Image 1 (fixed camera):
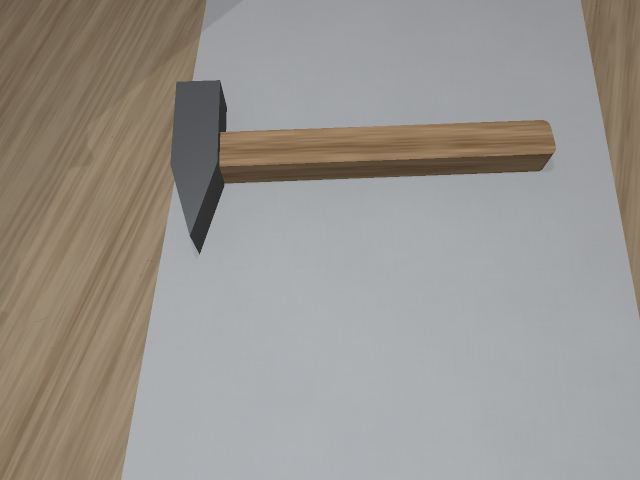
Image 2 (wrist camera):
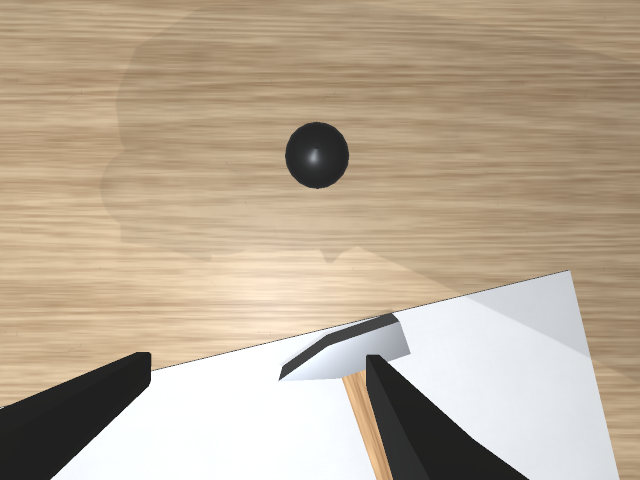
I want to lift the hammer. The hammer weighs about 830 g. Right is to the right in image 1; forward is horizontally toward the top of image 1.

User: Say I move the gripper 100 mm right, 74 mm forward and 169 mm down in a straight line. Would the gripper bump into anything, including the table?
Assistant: Yes
